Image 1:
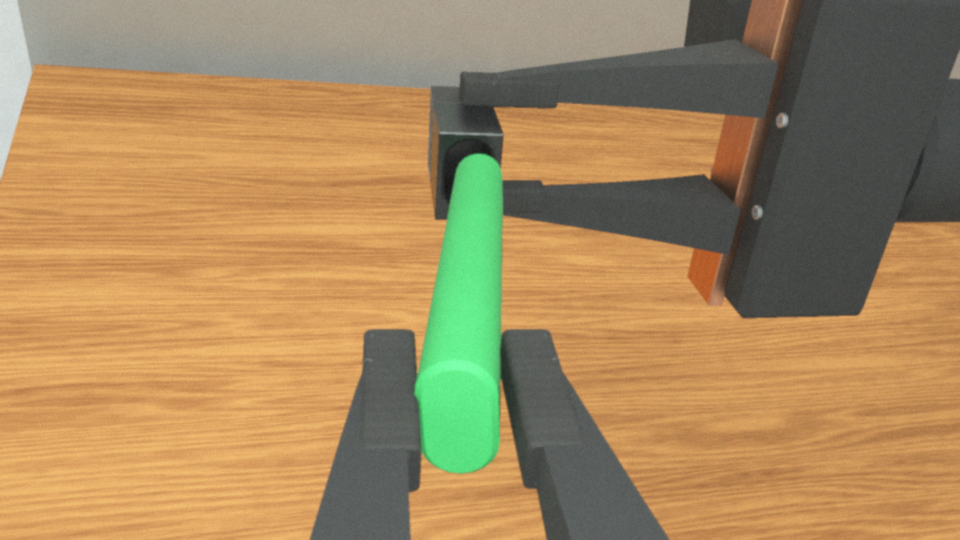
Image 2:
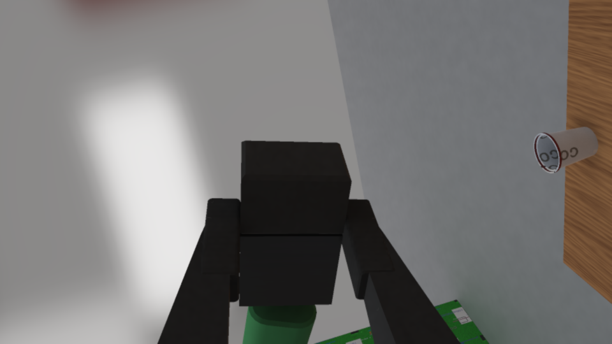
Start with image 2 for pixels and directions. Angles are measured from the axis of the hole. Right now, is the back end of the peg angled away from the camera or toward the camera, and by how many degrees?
Away from the camera, 8 degrees
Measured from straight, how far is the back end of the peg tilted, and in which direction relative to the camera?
8°, away from the camera
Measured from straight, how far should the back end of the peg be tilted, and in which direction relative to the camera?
8°, toward the camera
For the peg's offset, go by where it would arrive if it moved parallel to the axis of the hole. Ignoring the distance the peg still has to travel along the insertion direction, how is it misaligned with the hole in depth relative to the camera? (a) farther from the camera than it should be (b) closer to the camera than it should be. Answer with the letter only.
b
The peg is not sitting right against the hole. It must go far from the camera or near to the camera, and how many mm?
Far from the camera, by 2.5 mm.
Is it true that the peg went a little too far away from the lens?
No
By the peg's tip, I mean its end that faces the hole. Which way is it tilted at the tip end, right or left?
right
